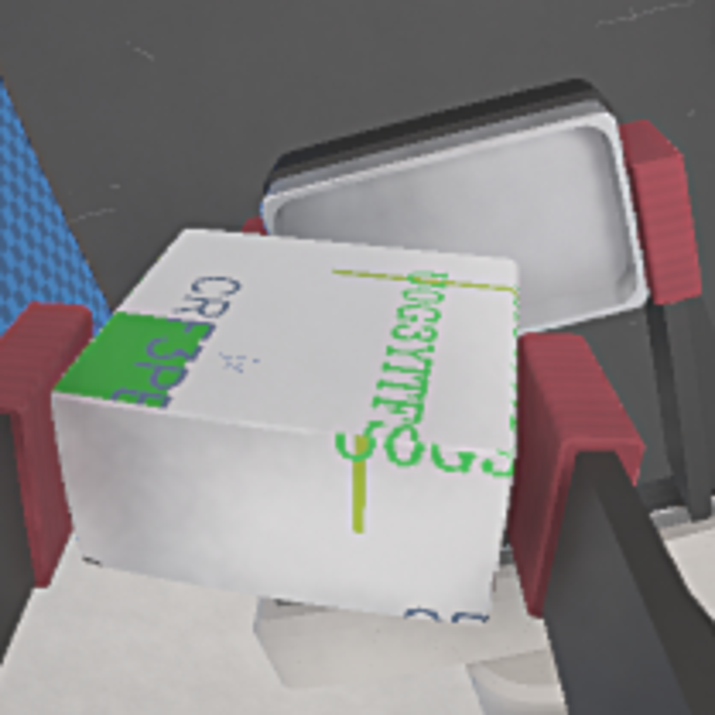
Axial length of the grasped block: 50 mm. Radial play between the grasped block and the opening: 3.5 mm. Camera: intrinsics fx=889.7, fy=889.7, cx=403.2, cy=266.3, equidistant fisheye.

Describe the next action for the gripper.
Swing the grasped block's back end 6° right and 4° closer to the camera, pivoting on its leading end. Turn it 18° counterclockwise, as seen from its back end. Shift the grasped block 19 mm right and 6 mm closer to the camera. Then slide it straight in.
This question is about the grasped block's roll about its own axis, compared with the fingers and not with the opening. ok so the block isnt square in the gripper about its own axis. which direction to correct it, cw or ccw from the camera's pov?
cw
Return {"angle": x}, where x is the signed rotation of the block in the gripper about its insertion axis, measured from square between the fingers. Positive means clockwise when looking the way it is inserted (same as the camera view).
{"angle": -2}
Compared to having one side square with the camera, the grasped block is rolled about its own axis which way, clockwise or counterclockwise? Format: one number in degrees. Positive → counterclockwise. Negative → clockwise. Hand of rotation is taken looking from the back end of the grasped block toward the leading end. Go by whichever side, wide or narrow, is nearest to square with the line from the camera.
17
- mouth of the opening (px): (459, 253)
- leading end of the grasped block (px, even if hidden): (344, 320)
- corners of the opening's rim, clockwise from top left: (266, 205), (607, 119), (641, 300), (324, 375)
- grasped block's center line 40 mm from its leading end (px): (287, 471)
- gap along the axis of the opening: 17 mm
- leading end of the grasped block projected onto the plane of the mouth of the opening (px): (351, 280)
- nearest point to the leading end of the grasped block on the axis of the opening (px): (463, 291)
